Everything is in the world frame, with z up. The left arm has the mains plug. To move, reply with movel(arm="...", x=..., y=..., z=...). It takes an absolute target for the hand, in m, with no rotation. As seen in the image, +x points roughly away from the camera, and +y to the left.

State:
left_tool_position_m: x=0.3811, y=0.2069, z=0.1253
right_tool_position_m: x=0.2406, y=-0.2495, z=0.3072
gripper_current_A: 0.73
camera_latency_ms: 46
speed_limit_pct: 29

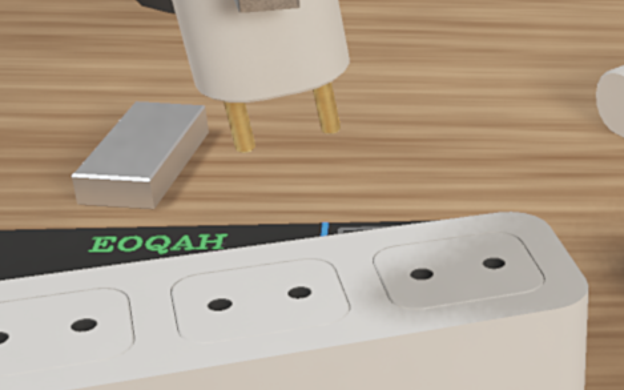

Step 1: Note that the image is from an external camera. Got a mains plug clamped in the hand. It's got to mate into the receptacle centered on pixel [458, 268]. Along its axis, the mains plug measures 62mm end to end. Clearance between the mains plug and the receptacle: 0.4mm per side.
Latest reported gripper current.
0.73 A
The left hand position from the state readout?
x=0.3811, y=0.2069, z=0.1253
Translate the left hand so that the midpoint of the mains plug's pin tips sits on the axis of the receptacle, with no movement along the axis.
movel(arm="left", x=0.4030, y=0.1723, z=0.1253)
